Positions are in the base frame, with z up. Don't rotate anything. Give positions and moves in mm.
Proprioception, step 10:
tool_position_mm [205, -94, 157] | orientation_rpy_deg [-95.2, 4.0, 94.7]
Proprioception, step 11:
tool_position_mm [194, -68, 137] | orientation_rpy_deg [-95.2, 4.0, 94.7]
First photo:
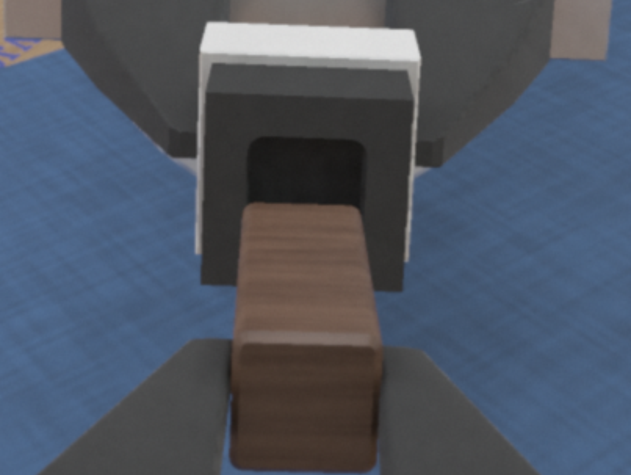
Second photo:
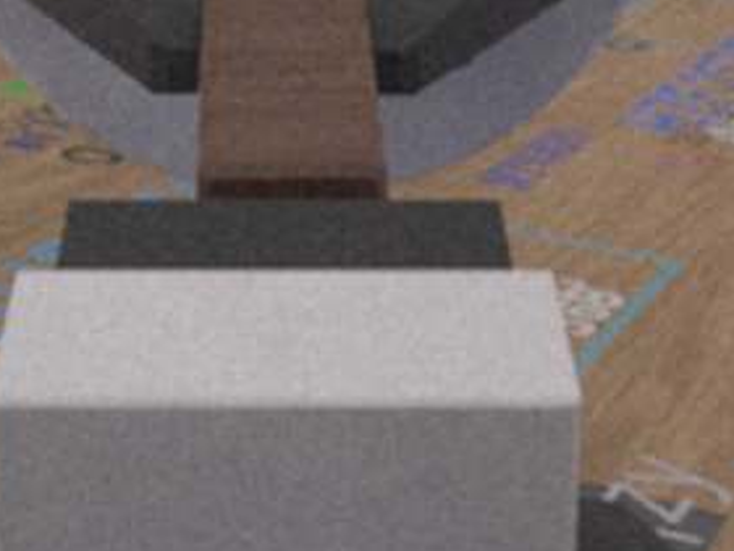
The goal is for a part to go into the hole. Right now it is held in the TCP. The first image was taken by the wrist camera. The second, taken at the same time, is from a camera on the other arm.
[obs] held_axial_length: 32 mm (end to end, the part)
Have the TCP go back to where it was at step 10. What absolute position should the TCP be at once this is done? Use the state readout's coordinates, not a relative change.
[205, -94, 157]
